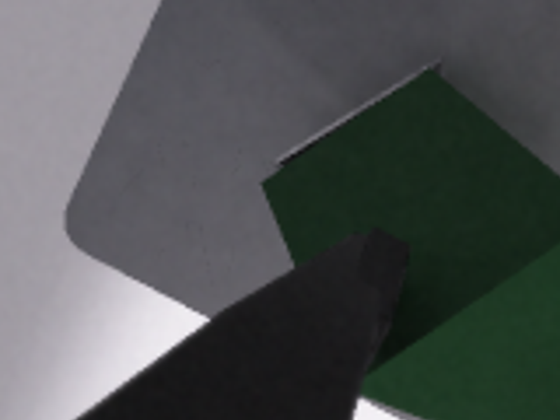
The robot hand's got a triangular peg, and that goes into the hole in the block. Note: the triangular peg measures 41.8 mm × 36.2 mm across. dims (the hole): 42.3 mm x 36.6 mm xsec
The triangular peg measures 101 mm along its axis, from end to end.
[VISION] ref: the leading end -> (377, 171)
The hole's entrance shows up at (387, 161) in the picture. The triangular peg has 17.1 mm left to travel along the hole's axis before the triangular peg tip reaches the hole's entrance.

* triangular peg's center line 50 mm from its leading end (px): (432, 248)
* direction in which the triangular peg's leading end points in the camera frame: [-0.28, -0.38, 0.88]
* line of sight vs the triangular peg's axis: 18.9 degrees
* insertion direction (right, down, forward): [0.04, -0.26, 0.96]
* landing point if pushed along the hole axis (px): (387, 161)
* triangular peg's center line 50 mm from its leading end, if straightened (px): (339, 212)
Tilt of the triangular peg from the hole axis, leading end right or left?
left
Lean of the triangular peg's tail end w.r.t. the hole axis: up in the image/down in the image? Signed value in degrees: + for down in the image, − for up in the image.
7.8
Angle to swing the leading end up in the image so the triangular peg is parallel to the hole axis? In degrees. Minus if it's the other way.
-7.8
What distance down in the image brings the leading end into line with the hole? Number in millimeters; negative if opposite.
0.0
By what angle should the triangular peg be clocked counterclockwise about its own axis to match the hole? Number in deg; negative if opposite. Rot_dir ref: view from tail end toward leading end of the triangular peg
-0.7
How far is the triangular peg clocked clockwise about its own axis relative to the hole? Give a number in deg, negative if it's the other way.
-0.7
